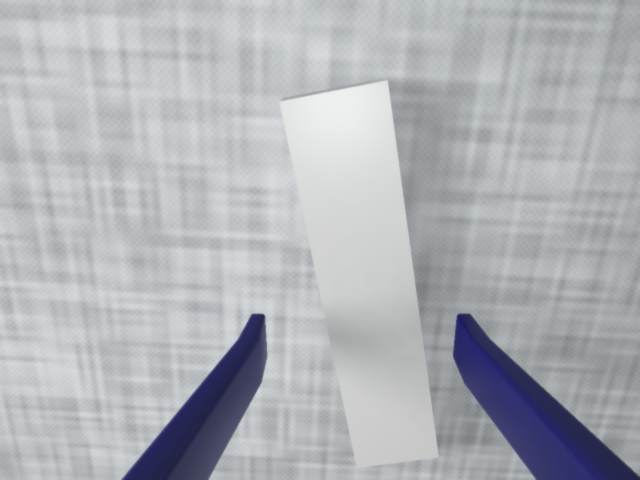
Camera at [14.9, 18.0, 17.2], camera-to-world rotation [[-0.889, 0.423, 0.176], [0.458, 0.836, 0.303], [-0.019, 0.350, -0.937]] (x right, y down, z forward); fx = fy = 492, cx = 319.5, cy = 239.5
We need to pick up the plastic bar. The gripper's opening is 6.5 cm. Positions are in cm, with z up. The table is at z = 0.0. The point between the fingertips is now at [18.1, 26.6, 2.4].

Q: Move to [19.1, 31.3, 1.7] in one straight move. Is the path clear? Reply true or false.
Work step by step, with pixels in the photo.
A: Path of the gripper's tip: [360, 336] to [389, 429]
Height above the table: 2.4 cm to 1.7 cm
Nothing is in the way.
Answer: true

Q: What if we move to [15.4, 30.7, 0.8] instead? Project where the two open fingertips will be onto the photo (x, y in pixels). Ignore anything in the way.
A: [382, 368] and [549, 369]

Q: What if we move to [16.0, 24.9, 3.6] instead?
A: [294, 289] and [507, 288]

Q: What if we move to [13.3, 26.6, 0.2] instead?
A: [385, 254] and [561, 254]

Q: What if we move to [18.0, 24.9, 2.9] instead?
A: [243, 302] and [442, 302]

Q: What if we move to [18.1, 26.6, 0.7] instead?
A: [272, 311] and [443, 311]
